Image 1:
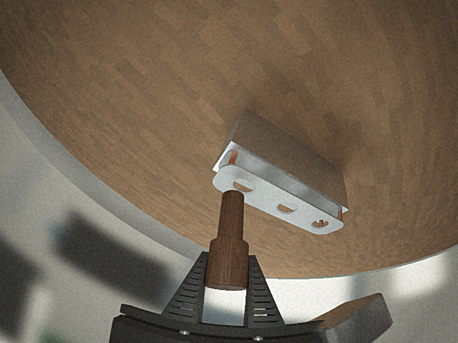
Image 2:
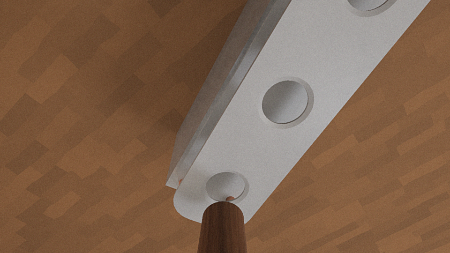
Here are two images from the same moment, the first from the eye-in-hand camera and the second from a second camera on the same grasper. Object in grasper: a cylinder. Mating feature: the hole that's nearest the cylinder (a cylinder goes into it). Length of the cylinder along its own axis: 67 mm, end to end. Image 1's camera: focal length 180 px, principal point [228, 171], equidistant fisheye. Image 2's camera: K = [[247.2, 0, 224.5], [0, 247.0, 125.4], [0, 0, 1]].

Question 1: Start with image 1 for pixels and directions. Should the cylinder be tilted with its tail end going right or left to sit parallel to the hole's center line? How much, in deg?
Left, 10°

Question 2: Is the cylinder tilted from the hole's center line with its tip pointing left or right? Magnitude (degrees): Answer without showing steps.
Left, 10°

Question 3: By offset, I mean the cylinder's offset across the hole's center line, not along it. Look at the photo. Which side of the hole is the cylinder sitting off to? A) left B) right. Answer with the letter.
A

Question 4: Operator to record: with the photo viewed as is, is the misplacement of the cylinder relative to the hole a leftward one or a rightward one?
Leftward

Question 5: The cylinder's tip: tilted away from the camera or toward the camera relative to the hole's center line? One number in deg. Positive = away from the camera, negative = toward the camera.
6

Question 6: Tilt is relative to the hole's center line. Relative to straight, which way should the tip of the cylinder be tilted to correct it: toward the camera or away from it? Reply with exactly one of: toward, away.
toward

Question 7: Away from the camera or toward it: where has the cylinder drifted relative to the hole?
Toward it

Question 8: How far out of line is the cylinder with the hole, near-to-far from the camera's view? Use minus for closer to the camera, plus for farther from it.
-1 mm

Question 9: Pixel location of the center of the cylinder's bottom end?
[233, 196]

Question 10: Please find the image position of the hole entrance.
[243, 186]

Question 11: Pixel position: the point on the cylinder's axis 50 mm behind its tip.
[228, 261]

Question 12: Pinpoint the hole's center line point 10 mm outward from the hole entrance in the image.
[240, 197]

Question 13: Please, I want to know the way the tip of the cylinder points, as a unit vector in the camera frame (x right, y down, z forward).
[0.07, -0.71, 0.70]

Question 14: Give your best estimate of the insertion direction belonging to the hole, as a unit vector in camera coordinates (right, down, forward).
[0.25, -0.74, 0.63]

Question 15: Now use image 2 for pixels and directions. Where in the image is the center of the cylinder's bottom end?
[223, 219]

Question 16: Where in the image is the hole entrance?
[225, 189]

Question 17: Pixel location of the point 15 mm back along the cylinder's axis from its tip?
[222, 247]

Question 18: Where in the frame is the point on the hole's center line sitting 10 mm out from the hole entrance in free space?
[227, 206]

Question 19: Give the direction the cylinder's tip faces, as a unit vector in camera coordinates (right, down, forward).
[0.01, -0.30, 0.95]

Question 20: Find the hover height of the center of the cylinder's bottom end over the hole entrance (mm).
12 mm

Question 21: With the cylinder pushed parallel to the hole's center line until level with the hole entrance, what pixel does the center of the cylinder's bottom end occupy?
[221, 197]

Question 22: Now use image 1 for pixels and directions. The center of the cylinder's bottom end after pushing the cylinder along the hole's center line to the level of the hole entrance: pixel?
[236, 184]
